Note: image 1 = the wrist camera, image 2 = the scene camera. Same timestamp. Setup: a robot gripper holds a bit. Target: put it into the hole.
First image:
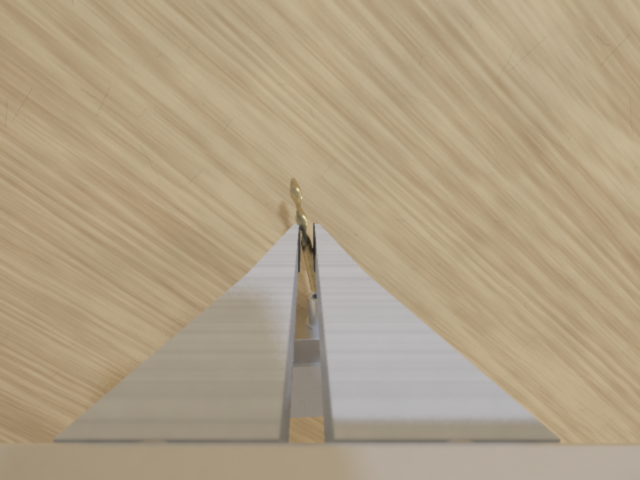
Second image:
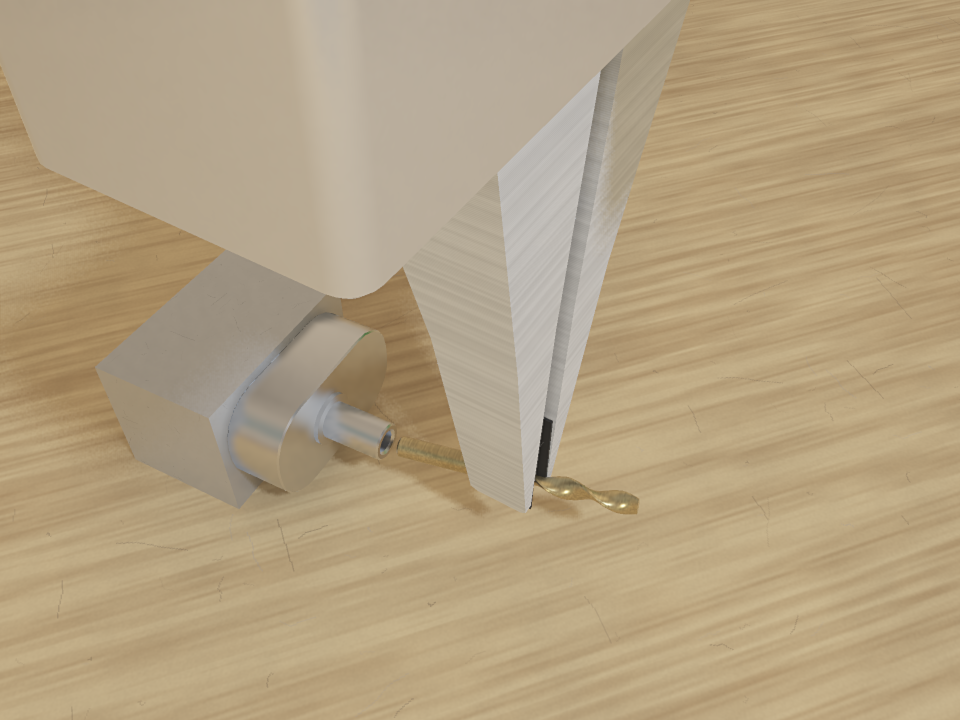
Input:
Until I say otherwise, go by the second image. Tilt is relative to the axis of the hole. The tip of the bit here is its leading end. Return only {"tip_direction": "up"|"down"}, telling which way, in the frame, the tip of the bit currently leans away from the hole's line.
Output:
{"tip_direction": "down"}
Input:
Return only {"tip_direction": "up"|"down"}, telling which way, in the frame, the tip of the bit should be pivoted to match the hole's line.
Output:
{"tip_direction": "up"}
